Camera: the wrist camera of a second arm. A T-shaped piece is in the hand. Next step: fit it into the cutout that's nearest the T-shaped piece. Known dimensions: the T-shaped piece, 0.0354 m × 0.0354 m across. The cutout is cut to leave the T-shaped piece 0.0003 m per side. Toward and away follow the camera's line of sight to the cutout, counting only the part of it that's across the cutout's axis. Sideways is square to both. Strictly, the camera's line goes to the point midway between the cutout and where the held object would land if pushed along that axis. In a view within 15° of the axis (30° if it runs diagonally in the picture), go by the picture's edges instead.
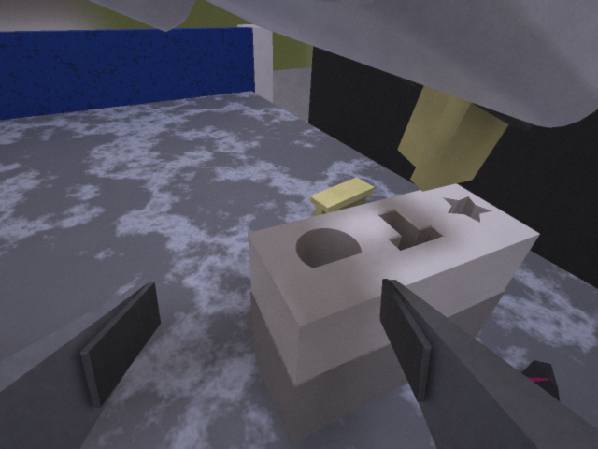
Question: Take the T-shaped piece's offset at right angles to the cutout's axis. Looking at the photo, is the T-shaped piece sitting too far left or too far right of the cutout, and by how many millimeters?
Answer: Too far right, 2 mm
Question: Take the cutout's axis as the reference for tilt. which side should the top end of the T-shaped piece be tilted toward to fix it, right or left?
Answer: left
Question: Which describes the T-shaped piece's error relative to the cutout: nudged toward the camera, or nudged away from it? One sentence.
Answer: It's nudged toward the camera.
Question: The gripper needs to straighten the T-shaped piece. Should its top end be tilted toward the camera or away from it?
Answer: away
